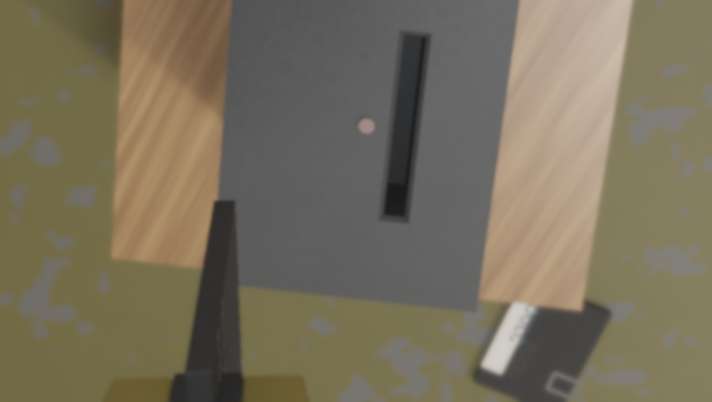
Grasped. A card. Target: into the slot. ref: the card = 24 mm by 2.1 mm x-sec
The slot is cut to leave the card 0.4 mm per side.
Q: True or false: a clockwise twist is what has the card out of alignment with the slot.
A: False
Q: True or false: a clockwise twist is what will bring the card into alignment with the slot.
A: True
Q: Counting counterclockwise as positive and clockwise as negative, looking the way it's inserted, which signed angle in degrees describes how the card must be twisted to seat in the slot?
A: -6°
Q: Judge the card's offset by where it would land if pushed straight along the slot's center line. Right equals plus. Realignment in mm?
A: 16.3 mm
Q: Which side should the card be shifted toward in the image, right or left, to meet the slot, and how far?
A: Right, 16.3 mm
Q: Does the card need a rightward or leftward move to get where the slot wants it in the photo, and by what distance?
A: Rightward, 16.3 mm
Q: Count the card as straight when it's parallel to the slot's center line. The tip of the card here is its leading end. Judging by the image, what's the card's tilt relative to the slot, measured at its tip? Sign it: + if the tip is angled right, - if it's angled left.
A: -5°
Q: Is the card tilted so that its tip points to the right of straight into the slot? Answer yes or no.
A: no
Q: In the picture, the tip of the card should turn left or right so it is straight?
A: right
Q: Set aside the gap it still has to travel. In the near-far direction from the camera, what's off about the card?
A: It's too far from the camera.
